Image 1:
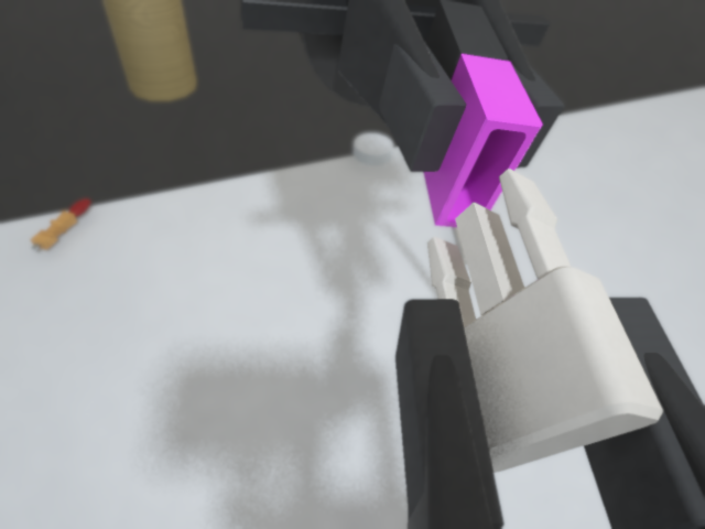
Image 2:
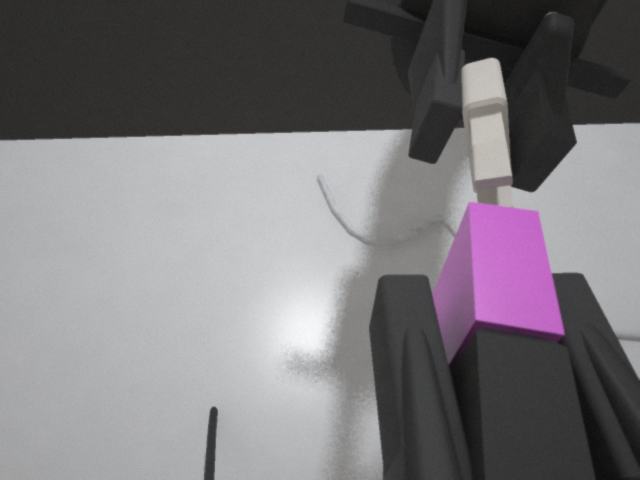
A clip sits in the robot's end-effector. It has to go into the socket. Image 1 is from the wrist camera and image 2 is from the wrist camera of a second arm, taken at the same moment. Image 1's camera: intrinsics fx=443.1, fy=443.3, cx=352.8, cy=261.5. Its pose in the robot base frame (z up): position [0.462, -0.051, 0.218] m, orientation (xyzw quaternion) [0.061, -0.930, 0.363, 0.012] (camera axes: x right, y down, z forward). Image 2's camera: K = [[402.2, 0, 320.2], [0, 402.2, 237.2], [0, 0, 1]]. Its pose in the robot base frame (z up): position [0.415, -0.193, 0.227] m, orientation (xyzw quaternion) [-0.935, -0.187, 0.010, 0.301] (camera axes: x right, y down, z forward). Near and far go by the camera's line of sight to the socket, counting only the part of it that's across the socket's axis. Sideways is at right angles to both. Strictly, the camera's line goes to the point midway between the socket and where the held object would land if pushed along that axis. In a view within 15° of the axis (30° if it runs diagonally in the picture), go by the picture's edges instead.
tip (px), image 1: [476, 215]
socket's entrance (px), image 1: [482, 181]
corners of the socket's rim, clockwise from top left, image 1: [492, 128], [528, 132], [475, 224], [445, 222]
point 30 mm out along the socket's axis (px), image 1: [519, 290]
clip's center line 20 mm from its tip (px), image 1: [501, 295]
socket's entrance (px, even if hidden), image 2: [476, 258]
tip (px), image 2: [496, 218]
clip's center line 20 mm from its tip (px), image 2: [490, 163]
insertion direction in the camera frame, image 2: [-0.19, 0.75, -0.64]
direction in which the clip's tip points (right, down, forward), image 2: [-0.19, 0.75, -0.64]
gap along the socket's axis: 11.9 mm
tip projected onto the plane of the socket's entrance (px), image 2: [501, 258]
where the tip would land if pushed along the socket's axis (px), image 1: [465, 176]
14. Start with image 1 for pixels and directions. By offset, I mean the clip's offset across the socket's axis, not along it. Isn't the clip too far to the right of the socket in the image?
No
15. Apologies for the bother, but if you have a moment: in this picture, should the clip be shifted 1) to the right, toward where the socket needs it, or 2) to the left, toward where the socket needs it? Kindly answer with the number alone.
1
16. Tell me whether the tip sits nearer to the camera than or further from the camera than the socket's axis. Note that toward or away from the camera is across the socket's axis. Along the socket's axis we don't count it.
nearer
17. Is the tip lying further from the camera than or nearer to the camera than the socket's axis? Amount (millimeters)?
3.5 mm nearer
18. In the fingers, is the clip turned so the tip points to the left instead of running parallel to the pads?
yes
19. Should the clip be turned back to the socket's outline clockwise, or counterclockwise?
counterclockwise
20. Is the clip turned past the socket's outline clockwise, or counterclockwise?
clockwise
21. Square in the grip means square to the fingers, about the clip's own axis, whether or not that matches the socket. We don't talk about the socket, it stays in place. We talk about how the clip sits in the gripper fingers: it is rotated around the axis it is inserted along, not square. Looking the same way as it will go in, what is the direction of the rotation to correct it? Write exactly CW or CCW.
CCW
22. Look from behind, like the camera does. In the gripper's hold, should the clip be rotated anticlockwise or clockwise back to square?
It should be rotated anticlockwise by 31 degrees.
